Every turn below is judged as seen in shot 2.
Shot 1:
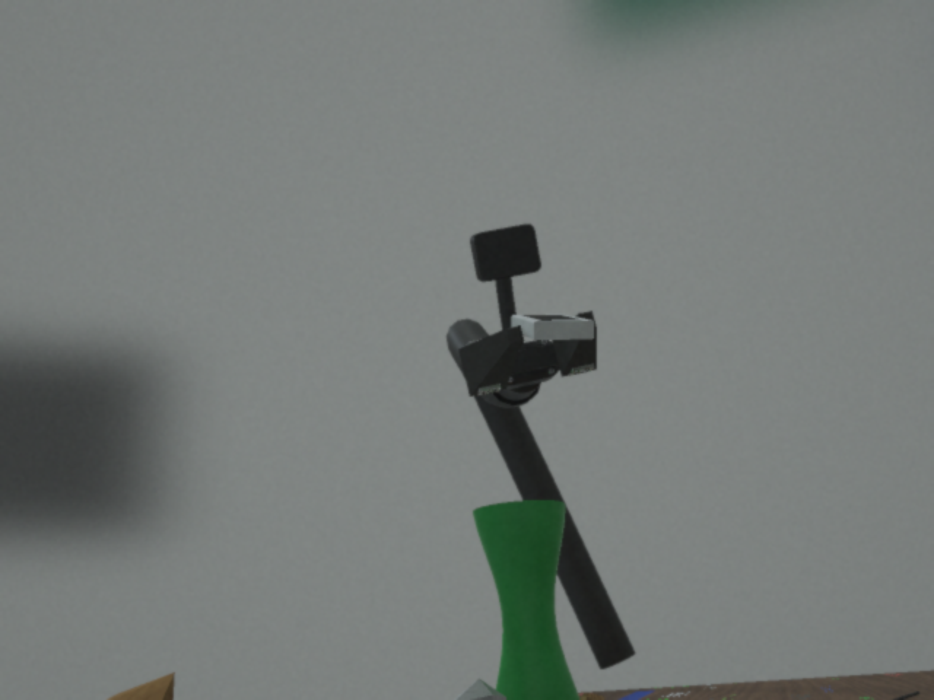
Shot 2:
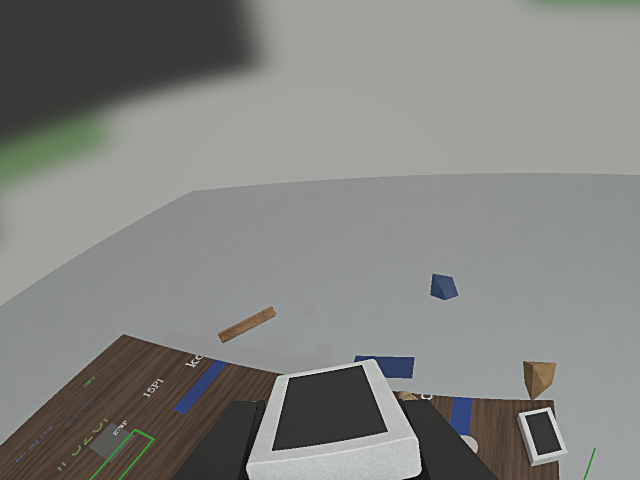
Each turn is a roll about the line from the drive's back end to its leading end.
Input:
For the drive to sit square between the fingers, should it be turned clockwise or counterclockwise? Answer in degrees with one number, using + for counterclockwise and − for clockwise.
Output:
-11
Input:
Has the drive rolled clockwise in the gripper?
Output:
No
